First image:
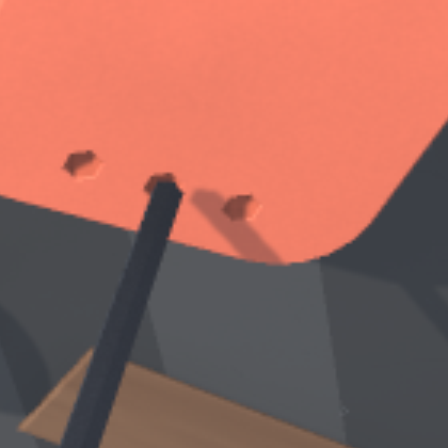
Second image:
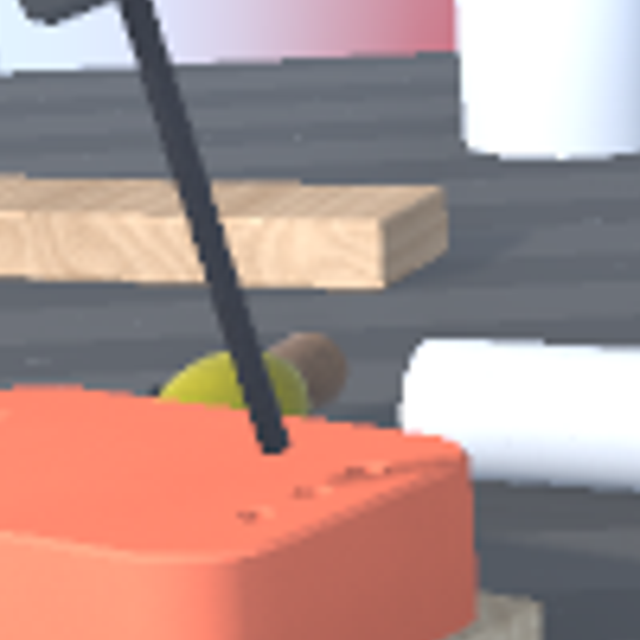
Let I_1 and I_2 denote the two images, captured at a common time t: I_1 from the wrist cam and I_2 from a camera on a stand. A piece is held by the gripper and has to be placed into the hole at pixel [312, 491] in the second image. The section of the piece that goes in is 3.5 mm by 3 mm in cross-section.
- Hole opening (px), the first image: (163, 187)
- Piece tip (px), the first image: (168, 192)
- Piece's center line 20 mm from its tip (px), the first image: (126, 309)
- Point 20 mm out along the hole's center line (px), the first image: (186, 324)
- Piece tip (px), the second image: (276, 448)
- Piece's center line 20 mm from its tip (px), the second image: (224, 284)
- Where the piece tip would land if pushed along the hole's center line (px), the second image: (278, 491)
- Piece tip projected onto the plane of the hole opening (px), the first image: (162, 163)

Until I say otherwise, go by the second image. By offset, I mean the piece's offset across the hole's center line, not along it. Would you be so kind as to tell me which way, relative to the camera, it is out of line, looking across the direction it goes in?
Away from the camera

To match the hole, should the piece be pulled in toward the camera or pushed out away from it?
Pulled in

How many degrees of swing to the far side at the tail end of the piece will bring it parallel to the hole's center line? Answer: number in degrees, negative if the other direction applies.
16

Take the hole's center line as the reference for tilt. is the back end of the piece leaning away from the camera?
no

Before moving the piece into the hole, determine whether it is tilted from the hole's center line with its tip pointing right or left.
Right

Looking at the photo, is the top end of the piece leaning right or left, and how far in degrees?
Left, 12°

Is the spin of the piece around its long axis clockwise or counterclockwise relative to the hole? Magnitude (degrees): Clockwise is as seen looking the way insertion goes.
Unclear from this view: probably between 3° clockwise and 29° counterclockwise. A closer look or another angle would help.

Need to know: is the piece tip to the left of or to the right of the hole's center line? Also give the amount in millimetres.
Left, 3.5 mm

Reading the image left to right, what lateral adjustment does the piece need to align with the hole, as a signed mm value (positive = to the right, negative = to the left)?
+3.5 mm

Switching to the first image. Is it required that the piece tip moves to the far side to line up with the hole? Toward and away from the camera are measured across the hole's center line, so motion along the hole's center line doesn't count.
Yes

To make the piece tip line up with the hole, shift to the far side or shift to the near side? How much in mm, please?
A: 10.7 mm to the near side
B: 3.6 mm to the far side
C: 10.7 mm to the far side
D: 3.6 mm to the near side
B
